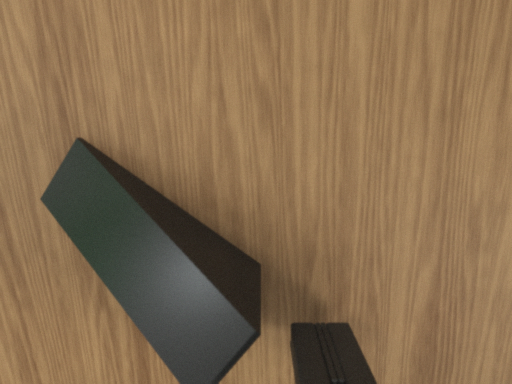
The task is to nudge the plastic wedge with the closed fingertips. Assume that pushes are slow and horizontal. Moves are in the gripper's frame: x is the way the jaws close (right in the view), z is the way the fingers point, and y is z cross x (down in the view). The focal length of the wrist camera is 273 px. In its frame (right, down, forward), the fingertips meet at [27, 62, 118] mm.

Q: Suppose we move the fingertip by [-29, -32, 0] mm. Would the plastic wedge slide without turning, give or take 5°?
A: No
